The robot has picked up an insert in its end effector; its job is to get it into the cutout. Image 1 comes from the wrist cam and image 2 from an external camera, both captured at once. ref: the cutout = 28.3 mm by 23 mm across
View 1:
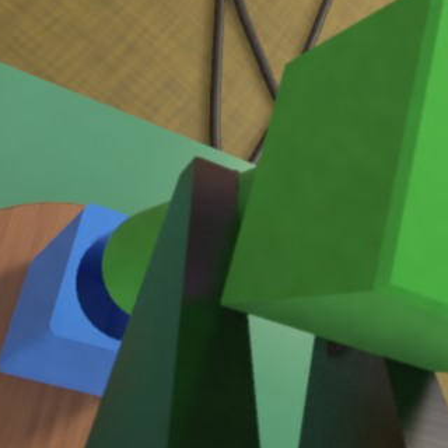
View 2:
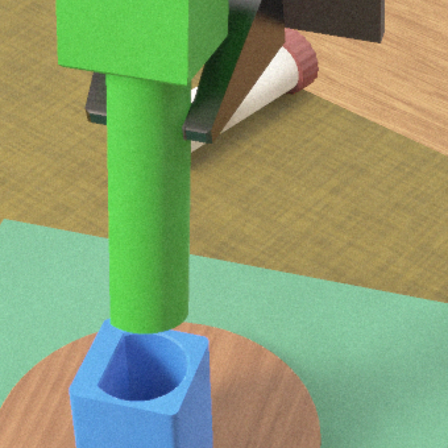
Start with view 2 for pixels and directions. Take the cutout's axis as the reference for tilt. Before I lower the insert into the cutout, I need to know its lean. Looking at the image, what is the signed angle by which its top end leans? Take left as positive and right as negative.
-4°
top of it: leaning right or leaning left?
right
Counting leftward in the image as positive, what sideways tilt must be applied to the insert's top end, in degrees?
4°
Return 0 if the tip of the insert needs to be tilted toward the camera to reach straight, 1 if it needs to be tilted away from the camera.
1
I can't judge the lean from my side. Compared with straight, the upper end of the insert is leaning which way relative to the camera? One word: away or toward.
away
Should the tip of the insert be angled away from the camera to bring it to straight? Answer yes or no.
yes
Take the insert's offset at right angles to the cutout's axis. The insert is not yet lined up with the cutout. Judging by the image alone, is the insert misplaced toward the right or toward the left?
Toward the right
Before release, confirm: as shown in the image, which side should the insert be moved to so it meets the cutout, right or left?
Left
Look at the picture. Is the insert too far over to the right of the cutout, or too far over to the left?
right
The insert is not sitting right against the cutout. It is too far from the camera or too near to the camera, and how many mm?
Too far from the camera, by 0.9 mm.
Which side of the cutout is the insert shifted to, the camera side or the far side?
The far side, 0.9 mm.
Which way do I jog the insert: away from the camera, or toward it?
toward
